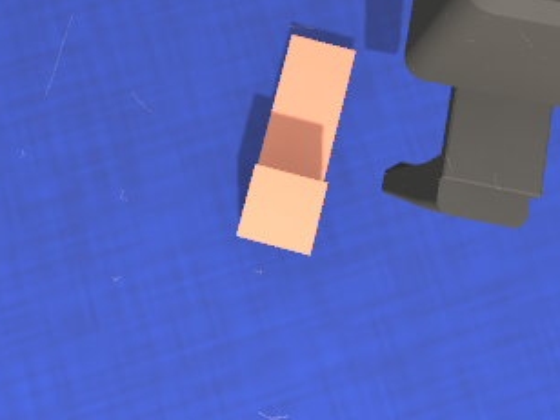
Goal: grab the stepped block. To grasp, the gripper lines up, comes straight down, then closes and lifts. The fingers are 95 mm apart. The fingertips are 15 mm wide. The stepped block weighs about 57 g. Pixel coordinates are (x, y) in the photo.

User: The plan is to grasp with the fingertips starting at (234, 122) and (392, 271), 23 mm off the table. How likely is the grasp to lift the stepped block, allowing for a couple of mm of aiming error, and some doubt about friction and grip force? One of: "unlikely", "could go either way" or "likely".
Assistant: could go either way
